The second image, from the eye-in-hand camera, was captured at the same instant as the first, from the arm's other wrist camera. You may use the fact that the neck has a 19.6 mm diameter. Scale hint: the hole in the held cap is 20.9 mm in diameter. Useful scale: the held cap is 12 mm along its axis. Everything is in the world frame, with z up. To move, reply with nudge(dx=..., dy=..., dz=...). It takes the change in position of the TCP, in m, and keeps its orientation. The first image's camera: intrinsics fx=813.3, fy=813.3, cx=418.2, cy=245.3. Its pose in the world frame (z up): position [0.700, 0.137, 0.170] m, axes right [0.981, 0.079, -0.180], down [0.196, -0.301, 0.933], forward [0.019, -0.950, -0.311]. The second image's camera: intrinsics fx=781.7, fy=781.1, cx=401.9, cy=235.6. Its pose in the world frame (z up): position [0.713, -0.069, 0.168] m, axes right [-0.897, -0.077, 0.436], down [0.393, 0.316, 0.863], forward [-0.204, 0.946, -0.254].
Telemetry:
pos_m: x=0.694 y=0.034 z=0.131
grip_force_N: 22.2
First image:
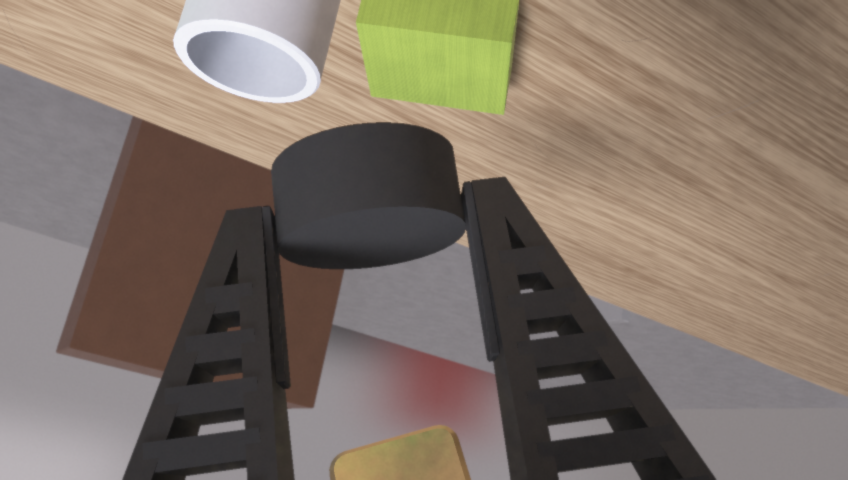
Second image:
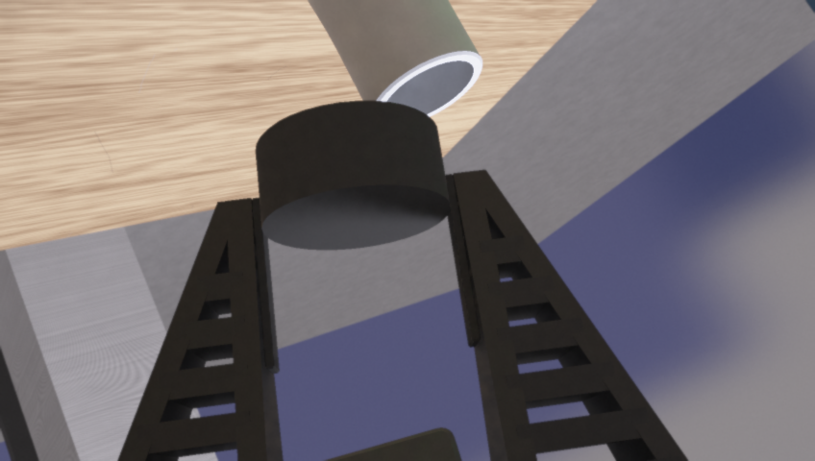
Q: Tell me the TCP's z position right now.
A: 0.131 m
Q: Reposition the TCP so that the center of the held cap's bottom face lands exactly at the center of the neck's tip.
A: nudge(dx=-0.017, dy=0.009, dz=-0.007)
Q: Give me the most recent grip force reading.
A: 22.2 N
